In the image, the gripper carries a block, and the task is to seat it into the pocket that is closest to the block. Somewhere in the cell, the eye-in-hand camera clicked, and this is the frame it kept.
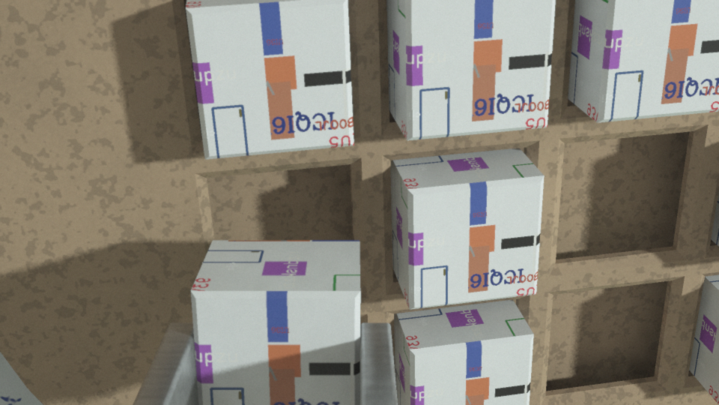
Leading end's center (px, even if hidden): (288, 304)
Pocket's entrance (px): (285, 238)
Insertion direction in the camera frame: [-0.16, -0.42, 0.89]
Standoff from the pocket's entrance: 0.0167 m
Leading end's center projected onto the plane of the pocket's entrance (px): (282, 262)
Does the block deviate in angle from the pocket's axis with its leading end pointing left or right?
Right
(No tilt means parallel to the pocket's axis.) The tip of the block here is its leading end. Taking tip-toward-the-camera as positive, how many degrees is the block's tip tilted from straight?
-7.1 degrees
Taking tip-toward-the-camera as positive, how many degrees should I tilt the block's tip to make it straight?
7.1 degrees
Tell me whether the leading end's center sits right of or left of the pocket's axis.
Left
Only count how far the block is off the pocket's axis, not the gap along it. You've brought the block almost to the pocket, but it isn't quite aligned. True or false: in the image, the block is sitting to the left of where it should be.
True
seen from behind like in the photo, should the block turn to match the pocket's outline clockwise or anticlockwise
anticlockwise
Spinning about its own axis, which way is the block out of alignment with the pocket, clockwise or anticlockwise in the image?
It's out clockwise.
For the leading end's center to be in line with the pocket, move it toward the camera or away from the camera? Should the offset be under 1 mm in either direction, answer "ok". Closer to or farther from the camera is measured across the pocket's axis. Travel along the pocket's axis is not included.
Toward
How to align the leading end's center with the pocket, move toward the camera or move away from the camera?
Toward
